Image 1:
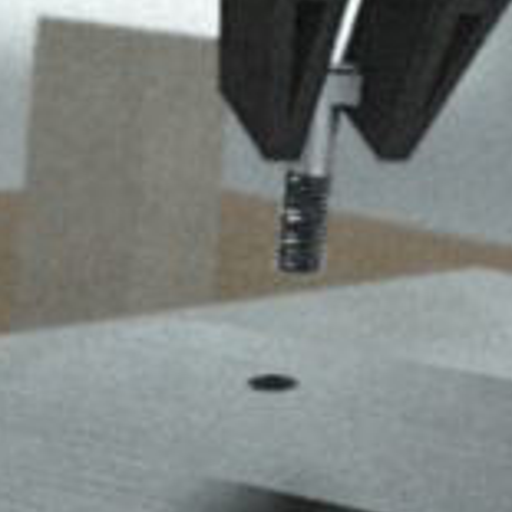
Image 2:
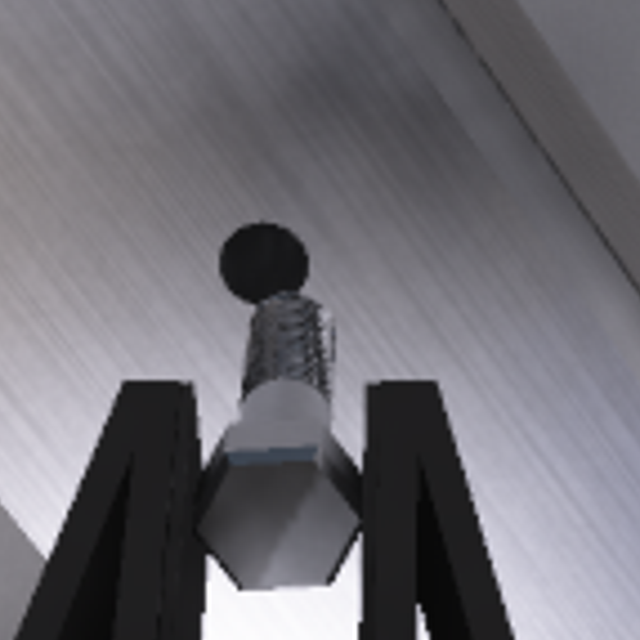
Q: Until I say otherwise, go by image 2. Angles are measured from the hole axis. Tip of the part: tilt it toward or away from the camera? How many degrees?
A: Away, 3°
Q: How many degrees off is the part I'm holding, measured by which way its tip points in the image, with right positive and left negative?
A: -2°
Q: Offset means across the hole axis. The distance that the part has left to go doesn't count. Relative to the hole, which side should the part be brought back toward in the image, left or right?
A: Left
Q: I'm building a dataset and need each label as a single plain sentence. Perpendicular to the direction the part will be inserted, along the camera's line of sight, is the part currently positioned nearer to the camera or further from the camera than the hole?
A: It is positioned nearer to the camera.
